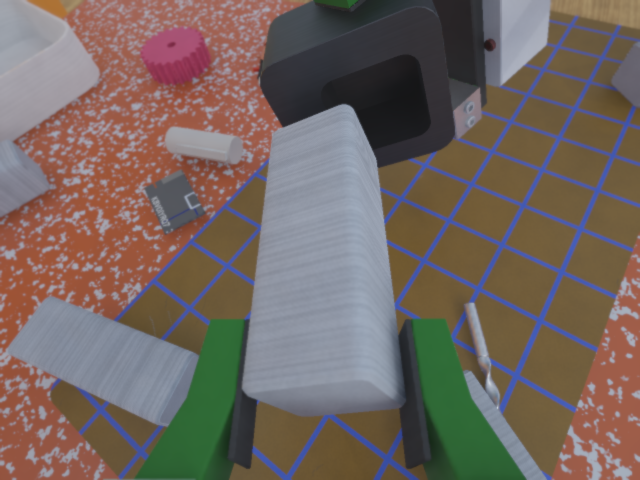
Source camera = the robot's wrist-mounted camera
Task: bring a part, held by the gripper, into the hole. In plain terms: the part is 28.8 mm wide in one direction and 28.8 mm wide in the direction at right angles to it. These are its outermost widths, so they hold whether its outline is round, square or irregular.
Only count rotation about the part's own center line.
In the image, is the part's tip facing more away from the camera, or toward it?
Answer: Away

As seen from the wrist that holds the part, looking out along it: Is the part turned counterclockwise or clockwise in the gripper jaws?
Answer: Counterclockwise

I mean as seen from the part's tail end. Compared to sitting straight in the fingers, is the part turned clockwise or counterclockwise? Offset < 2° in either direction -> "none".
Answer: Counterclockwise

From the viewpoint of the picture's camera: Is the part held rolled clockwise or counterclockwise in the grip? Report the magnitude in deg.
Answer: Counterclockwise, 25°
